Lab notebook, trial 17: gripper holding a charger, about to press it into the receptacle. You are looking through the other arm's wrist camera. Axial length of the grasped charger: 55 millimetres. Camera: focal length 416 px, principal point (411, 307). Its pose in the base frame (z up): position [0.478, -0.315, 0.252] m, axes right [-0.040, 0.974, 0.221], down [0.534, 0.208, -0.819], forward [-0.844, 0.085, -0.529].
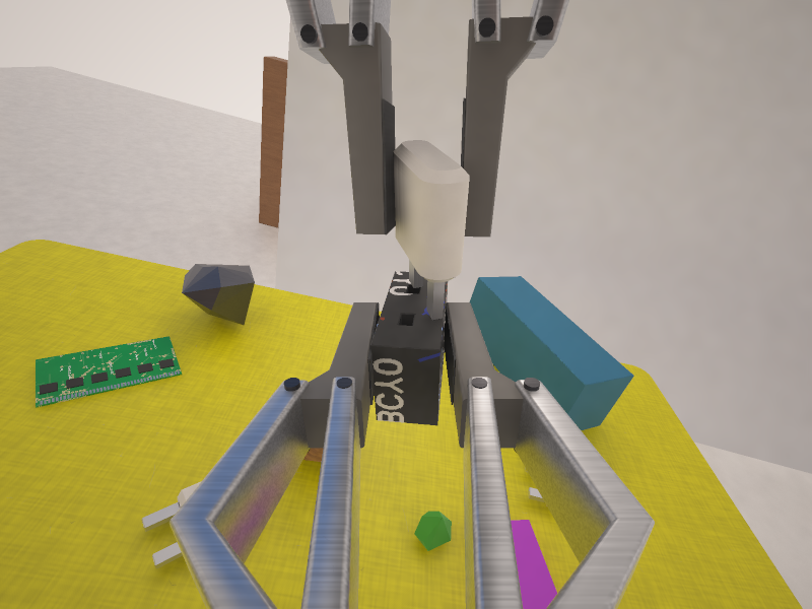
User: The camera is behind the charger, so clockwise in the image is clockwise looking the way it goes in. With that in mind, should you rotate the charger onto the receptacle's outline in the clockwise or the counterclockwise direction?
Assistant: Rotate it in the clockwise direction.

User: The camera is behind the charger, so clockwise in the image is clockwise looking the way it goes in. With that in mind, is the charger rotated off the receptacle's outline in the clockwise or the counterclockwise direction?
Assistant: It's rotated off in the counterclockwise direction.

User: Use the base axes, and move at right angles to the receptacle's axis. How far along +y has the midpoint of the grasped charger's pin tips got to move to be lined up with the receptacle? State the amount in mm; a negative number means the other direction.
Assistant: -5.4

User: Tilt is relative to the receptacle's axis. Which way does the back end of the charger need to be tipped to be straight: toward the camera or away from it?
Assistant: The back end needs to be tipped away from the camera.

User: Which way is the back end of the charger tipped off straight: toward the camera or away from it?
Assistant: The back end is tipped toward the camera.

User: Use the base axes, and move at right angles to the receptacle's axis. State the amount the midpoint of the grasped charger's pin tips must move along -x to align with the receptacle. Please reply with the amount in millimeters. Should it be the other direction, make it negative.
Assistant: -1.7

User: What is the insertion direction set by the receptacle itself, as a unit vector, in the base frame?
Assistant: [-0.01, 0.23, -0.97]

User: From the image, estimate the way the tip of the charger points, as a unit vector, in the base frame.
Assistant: [-0.05, 0.21, -0.98]

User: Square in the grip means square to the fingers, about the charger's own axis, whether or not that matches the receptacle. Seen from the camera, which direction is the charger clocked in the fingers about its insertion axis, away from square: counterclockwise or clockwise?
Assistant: counterclockwise

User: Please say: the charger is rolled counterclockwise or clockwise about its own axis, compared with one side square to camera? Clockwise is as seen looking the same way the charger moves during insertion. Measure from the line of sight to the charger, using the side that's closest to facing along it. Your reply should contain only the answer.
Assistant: counterclockwise
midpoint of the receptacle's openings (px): (410, 303)
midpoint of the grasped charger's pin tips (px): (424, 299)
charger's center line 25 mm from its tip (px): (426, 240)
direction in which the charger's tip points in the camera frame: [0.00, 0.81, 0.58]
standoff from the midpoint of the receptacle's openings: 0.8 mm
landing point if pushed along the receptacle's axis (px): (424, 300)
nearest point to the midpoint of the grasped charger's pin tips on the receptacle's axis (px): (410, 301)
